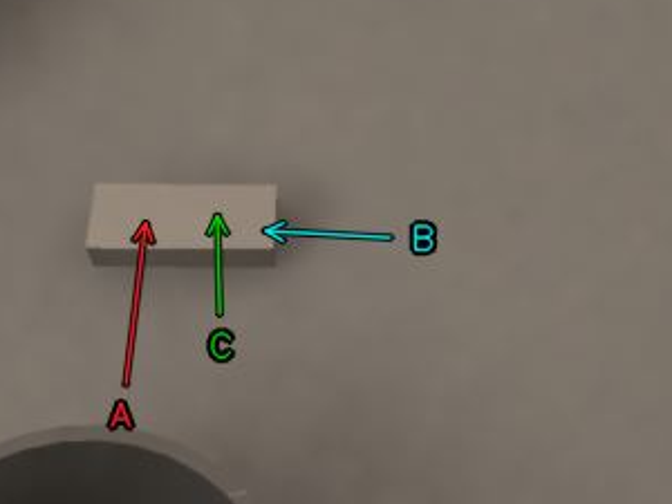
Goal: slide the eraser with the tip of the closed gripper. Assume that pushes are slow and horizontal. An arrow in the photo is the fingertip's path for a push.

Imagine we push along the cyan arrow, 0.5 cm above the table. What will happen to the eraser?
It slides along with almost no turn.
